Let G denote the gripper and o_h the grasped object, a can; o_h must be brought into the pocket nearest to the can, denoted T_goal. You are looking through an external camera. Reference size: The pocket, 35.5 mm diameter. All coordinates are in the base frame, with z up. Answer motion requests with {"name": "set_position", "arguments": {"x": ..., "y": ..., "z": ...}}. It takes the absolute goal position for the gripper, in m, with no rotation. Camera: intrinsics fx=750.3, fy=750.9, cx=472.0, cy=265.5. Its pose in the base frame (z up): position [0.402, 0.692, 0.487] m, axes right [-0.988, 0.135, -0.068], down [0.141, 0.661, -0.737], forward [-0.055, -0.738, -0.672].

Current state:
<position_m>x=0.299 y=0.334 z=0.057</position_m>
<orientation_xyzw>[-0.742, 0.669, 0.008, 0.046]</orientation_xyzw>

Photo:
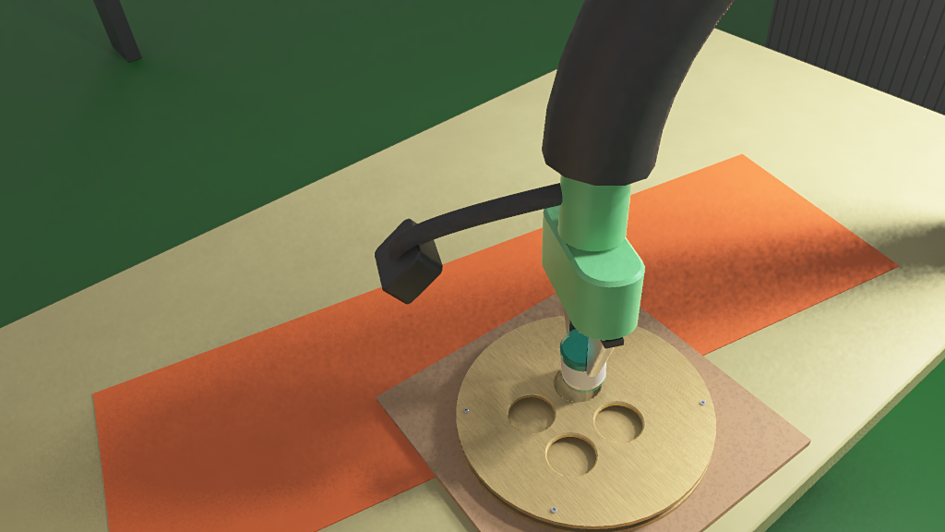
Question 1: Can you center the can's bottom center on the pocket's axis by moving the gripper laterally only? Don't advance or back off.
{"name": "set_position", "arguments": {"x": 0.304, "y": 0.335, "z": 0.057}}
